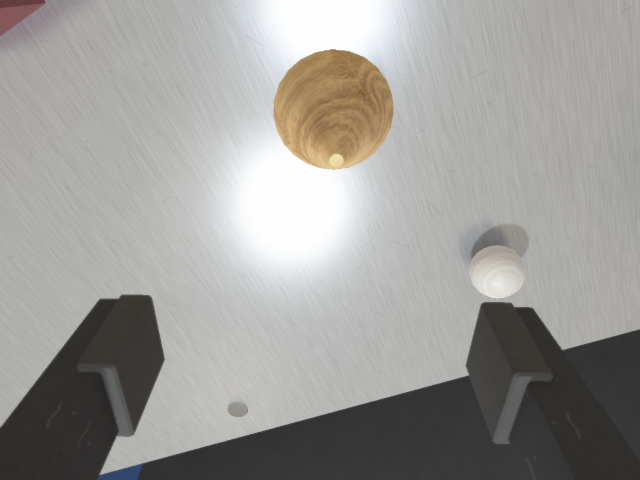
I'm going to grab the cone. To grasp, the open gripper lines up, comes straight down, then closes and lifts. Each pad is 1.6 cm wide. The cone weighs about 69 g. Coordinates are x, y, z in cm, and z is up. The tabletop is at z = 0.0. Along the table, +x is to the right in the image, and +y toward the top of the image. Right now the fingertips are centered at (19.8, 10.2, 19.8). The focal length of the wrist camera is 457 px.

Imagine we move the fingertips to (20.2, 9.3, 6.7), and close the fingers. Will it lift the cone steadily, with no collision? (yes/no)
yes
